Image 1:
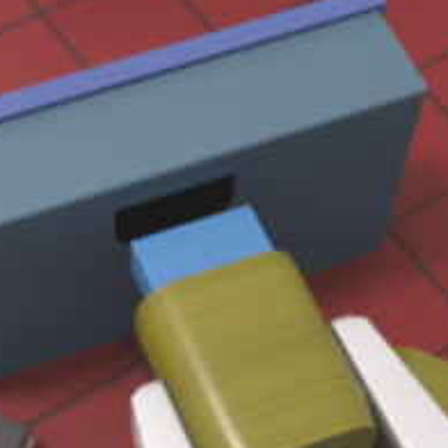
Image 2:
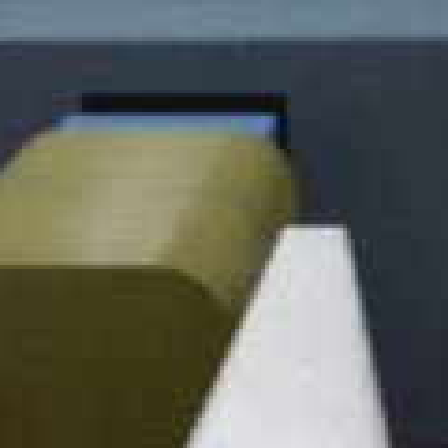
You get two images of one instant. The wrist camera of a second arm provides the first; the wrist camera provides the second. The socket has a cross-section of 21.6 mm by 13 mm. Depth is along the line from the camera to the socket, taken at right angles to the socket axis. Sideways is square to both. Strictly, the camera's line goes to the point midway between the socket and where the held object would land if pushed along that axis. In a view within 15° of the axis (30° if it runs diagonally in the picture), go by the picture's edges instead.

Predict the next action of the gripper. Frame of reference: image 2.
It's lined up and straight, so slide it straight in.
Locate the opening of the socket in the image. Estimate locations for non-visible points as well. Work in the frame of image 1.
(174, 215)
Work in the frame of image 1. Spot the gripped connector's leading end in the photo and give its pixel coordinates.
(188, 244)
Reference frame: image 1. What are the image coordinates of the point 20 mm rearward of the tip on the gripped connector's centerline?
(235, 340)
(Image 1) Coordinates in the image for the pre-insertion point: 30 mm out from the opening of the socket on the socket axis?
(245, 358)
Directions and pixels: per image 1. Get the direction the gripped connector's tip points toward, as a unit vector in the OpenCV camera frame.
[-0.36, -0.82, 0.44]
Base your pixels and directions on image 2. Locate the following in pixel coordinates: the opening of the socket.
(187, 152)
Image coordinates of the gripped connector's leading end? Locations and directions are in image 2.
(176, 172)
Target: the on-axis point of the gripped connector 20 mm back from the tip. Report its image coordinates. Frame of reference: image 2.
(133, 244)
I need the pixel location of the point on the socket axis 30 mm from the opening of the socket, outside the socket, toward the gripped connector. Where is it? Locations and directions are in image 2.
(125, 259)
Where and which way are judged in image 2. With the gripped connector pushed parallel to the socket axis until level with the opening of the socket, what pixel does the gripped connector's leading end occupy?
(187, 152)
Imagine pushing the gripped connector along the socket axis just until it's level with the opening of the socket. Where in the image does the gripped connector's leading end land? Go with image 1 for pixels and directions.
(174, 215)
